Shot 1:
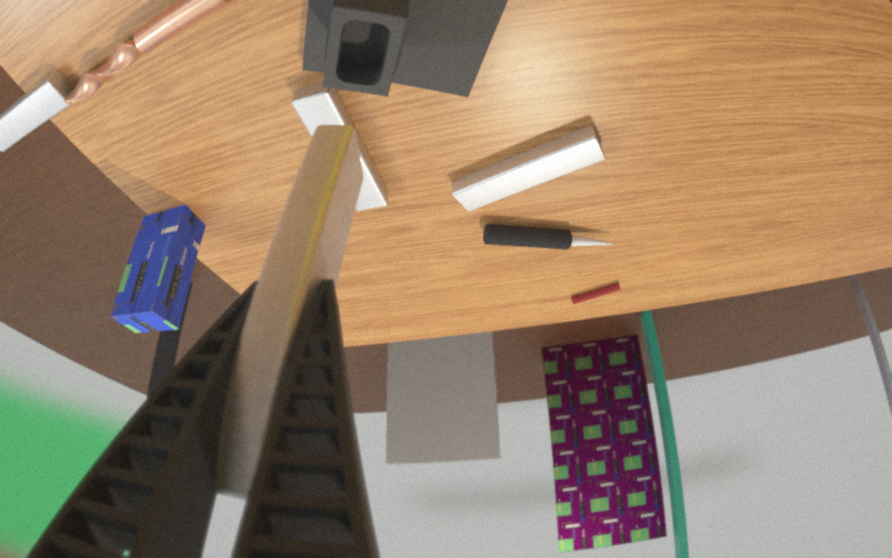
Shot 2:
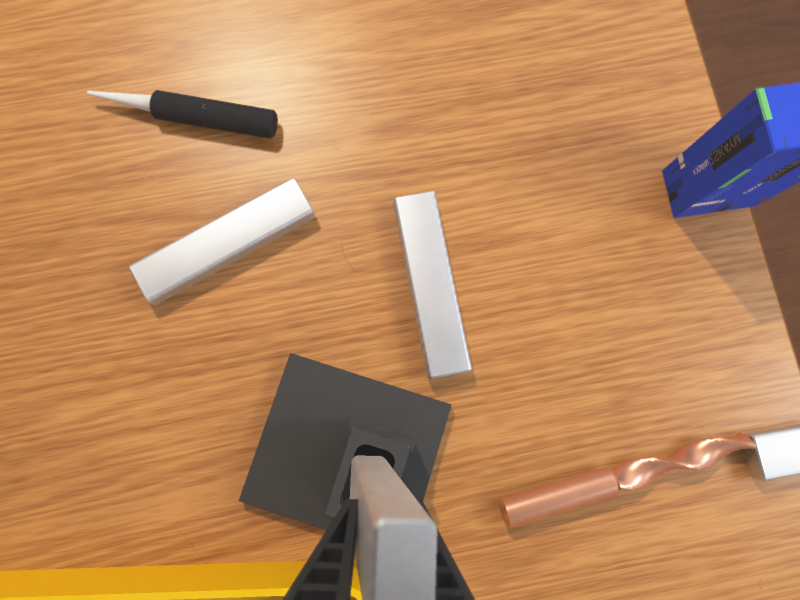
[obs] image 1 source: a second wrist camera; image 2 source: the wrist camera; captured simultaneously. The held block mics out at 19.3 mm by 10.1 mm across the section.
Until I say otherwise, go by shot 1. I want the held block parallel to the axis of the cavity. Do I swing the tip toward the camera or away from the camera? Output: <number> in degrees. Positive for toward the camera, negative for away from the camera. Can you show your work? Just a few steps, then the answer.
Tip at [341, 152]
50 mm back along its center line: [287, 333]
If it were straight, that would be at [315, 339]
The difference has a component of 1.0 px toward the camera
At about 1.91 px/mm, that's 1.0 / 1.91 = 0.5 mm
Its back end leans asin(0.5 / 50) = 1° that way, so its tip points away from the camera
So: +1

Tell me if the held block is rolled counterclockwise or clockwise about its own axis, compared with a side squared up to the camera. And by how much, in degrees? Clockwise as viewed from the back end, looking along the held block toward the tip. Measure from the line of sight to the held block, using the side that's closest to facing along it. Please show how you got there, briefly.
Across its tip, its midline runs from [324, 152] to [357, 152]
Square to the camera, that would run from [324, 147] to [357, 157]
So it's rolled about 23° counterclockwise
So: counterclockwise, 23°

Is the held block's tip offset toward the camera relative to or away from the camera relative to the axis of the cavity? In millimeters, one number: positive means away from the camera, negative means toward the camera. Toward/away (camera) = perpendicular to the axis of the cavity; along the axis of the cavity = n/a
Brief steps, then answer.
Tip at [341, 152], cavity at [362, 54]
Gap along the axis ≈ 42.6 mm
Pushed straight in, it lands at [358, 60]
Its miss has a component of 7.0 px away from the camera
Scale that way ≈ 2.58 px/mm
Offset = 7.0 / 2.58 = 2.7 mm
So: +2.7

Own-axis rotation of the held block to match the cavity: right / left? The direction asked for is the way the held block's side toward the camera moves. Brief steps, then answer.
Across its tip, its midline runs from [324, 152] to [357, 152]
Matched to the cavity, that would run from [324, 148] to [357, 156]
So it's rolled about 15° left
So: right

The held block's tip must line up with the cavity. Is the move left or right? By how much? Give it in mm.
right, 0.6 mm
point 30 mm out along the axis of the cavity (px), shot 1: [350, 113]
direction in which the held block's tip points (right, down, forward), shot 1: [0.08, -0.84, 0.53]
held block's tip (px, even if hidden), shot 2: [367, 489]
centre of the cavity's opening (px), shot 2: [367, 481]
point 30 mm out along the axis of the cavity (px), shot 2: [364, 492]
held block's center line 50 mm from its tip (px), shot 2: [383, 532]
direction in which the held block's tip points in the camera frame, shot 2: [-0.12, 0.13, 0.98]
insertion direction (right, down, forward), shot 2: [-0.02, 0.18, 0.98]
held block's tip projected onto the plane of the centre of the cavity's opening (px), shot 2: [371, 474]
